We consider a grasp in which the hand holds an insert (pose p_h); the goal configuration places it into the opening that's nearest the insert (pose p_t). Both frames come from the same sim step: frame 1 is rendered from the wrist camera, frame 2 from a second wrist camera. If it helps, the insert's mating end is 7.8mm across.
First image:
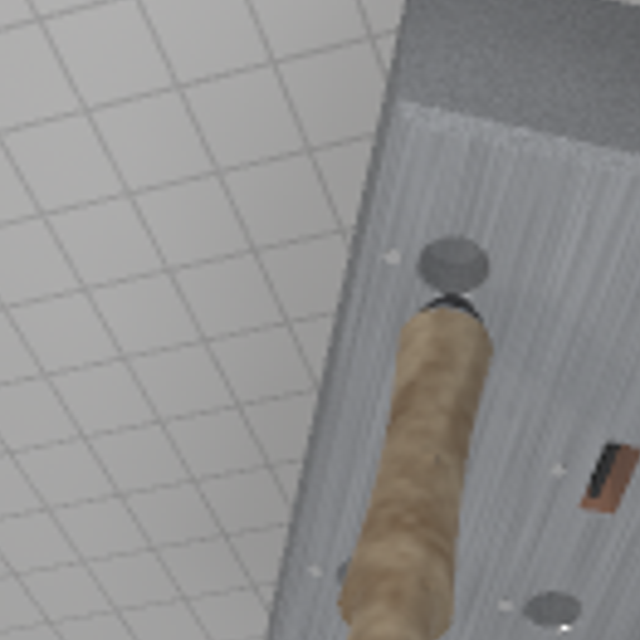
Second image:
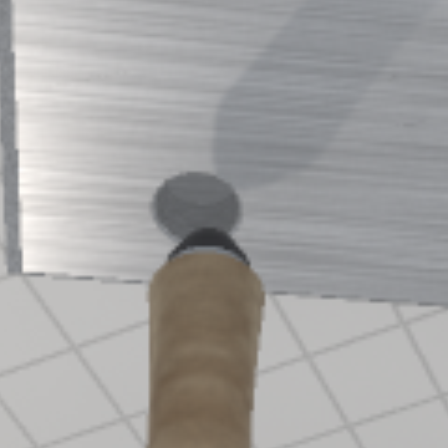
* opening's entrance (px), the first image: (454, 268)
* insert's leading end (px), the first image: (452, 310)
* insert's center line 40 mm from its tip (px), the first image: (403, 567)
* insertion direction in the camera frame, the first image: [0.03, -0.68, 0.73]
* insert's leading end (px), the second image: (209, 247)
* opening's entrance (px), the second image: (197, 210)
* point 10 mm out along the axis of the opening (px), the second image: (191, 274)
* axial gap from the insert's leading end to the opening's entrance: 6 mm
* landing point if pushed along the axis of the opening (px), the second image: (212, 208)
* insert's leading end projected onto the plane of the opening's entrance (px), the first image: (454, 278)

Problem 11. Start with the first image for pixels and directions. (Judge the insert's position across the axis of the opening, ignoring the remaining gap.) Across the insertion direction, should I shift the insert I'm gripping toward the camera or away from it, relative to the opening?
I should shift it toward the camera.

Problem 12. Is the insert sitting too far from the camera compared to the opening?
Yes

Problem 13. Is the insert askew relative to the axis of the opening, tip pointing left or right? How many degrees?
right, 4 degrees

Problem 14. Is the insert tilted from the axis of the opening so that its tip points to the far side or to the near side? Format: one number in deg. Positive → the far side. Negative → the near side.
0

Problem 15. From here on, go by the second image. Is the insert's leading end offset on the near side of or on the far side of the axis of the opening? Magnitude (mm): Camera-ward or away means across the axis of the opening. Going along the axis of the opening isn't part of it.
0 mm
